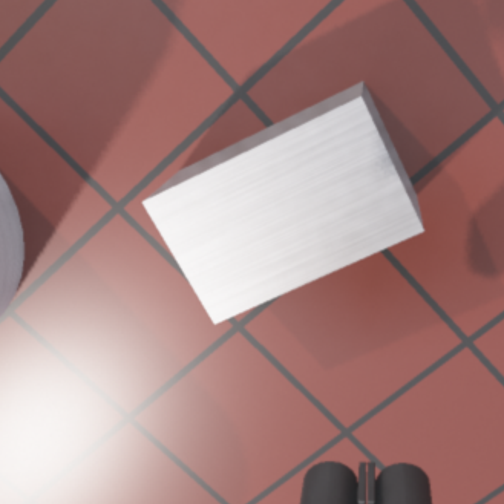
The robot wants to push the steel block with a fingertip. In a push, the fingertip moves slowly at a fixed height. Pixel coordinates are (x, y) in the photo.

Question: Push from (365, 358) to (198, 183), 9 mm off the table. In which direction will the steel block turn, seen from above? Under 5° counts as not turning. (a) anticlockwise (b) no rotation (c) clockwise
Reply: c
